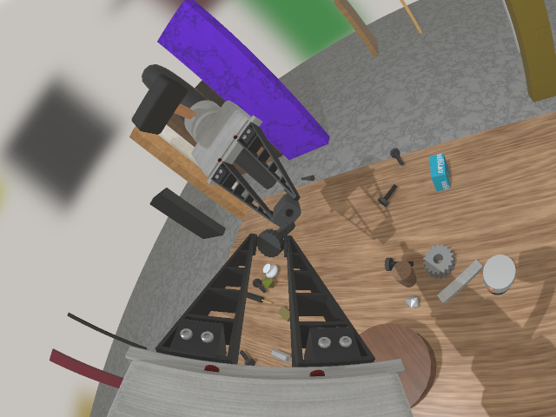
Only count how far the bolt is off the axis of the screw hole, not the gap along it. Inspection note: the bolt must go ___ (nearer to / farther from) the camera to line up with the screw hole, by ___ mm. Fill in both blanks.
Farther from, 1.7 mm
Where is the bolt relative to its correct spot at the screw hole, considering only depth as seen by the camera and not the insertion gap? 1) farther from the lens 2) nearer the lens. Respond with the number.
2
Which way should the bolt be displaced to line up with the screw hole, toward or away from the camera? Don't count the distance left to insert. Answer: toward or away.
away
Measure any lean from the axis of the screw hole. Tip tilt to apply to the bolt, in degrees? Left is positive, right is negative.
+25°
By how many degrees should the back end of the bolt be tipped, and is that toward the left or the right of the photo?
25°, toward the right.
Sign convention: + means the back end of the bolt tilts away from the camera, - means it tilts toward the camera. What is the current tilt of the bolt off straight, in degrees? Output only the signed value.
-5
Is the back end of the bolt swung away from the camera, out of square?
No
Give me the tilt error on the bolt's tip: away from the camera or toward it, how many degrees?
Away from the camera, 5°
